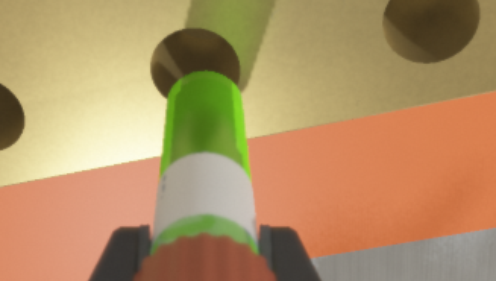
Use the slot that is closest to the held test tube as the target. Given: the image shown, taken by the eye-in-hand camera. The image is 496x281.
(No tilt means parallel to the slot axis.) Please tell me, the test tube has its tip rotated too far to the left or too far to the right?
Too far to the left.
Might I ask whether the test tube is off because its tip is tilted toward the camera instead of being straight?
No
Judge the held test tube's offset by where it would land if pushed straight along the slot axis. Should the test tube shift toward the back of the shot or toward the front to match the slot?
Toward the front
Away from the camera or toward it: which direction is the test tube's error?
Away from the camera.
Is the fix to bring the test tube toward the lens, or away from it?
Toward the lens, 4 mm.
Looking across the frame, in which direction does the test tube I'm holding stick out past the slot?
To the right.
